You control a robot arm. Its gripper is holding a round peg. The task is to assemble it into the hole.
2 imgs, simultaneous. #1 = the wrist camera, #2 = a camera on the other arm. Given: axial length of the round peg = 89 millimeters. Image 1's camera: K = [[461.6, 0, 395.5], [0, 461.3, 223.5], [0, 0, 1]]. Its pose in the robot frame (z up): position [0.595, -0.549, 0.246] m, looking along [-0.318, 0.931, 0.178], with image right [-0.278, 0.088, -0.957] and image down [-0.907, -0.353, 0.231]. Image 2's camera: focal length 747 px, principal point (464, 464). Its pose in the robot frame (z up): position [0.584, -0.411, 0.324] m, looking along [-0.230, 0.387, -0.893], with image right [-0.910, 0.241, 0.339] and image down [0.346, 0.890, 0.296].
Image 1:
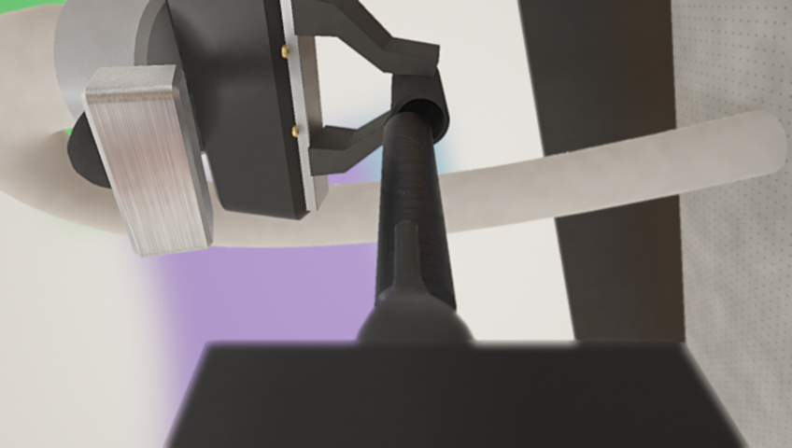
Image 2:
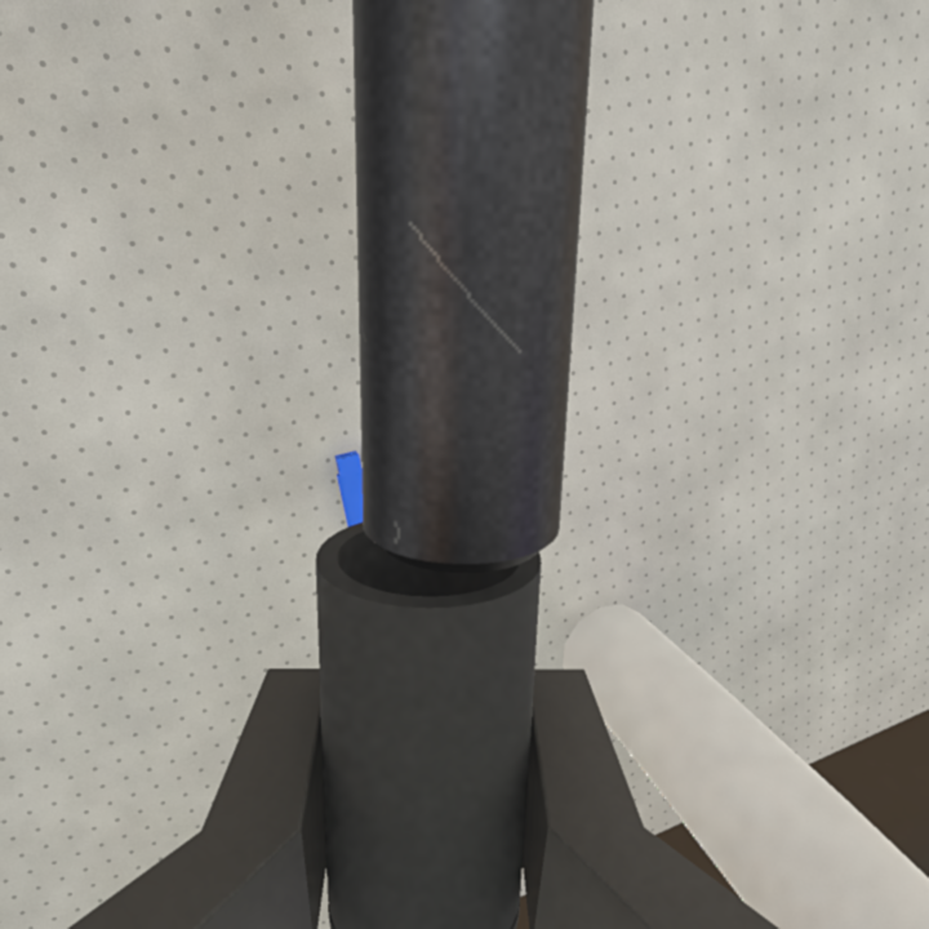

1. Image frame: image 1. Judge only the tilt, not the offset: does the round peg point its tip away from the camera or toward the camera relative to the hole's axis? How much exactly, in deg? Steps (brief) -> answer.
Tip at (407, 133)
50 mm back along its center line: (410, 210)
If it were straight, that would be at (411, 211)
The difference has a component of 0.7 px toward the camera
At about 2.92 px/mm, that's 0.7 / 2.92 = 0.2 mm
Its rear end leans asin(0.2 / 50) = 0° that way
So: 0°

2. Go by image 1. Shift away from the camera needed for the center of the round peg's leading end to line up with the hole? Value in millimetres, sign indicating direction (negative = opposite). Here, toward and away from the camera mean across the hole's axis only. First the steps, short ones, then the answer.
Image 1: tip at (407, 133), hole at (420, 121)
Image 2: tip at (460, 537), hole at (429, 553)
Let g be the gap along the axis, d the offset away from image 1's camera, and s the offset to the right in image 1
s ≈ -5.0 mm
In image 1 it looks 3.6 mm out along the axis: 0.41 g + 0.91 d + 0.03 s = 3.6
In image 2 it looks 1.5 mm out along the axis: 0.91 g + 0.04 d + 0.41 s = 1.5
Solving: g = 3.8 mm, d = 2.4 mm
So: -2.4

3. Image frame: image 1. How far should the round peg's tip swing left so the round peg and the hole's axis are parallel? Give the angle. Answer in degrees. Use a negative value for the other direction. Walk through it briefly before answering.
Tip at (407, 133)
50 mm back along its center line: (410, 210)
If it were straight, that would be at (411, 211)
The difference has a component of 0.0 px right
At about 3.56 px/mm, that's 0.0 / 3.56 = 0.0 mm
Its rear end leans asin(0.0 / 50) = 0° that way
So: 0

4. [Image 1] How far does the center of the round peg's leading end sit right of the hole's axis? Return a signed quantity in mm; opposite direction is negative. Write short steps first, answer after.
Tip at (407, 133), hole at (420, 121)
Gap along the axis ≈ 3.8 mm
Pushed straight in, it lands at (407, 128)
Its miss has a component of 13.4 px left
Scale that way ≈ 2.69 px/mm
Offset = 13.4 / 2.69 = 5.0 mm
So: -5.0
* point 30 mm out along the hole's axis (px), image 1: (424, 161)
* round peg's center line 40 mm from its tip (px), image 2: (471, 51)
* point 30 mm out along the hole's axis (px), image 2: (433, 238)
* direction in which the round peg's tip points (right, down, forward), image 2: [-0.02, 0.95, 0.30]
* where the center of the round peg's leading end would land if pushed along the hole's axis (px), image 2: (459, 575)

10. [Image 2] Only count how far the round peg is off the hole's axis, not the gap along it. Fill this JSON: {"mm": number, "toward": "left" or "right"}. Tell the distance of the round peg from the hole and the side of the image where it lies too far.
{"mm": 3.0, "toward": "right"}

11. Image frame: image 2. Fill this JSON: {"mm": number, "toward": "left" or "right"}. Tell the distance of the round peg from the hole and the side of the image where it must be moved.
{"mm": 3.0, "toward": "left"}
